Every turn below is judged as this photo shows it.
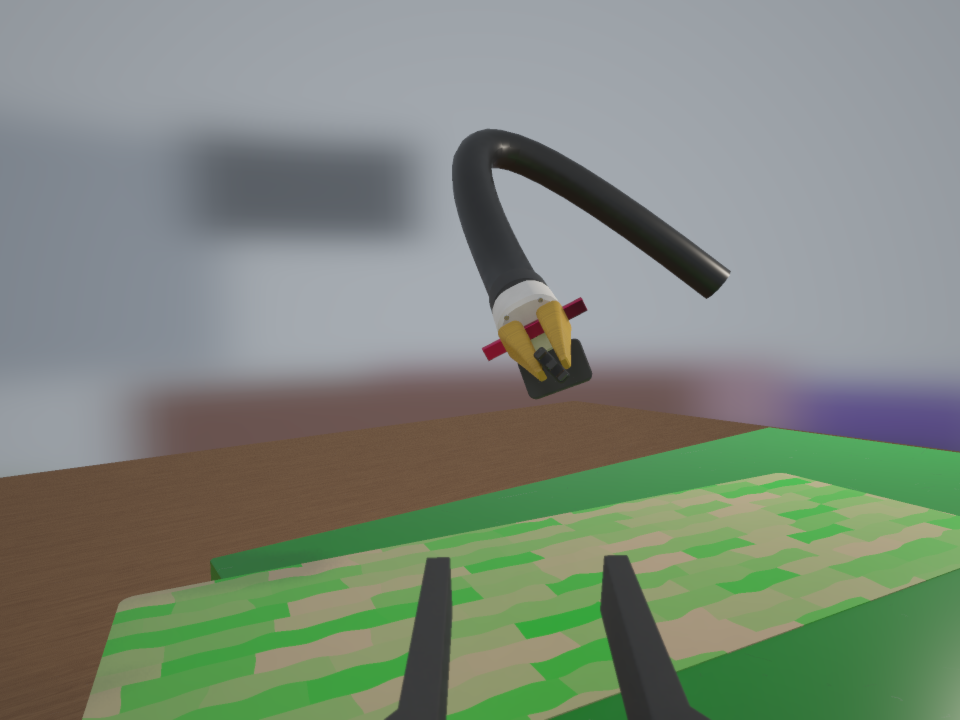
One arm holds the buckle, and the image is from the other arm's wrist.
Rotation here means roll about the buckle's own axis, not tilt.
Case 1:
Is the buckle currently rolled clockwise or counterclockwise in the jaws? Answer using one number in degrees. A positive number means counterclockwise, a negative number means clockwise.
+17
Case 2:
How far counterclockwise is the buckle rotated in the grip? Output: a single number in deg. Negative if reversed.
+17
